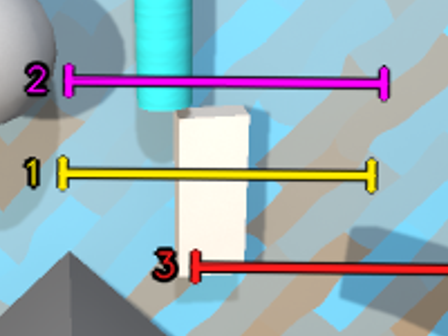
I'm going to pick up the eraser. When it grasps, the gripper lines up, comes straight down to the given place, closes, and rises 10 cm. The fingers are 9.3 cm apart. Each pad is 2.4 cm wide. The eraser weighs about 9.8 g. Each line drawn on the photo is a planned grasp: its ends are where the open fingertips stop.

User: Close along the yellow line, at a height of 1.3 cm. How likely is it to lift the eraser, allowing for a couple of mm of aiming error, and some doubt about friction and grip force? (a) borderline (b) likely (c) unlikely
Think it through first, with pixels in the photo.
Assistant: Open fingertips: [62, 173] and [371, 175]
Way in: clear.
Between the pads: nothing. They close 0.2 cm short of it.
Answer: c
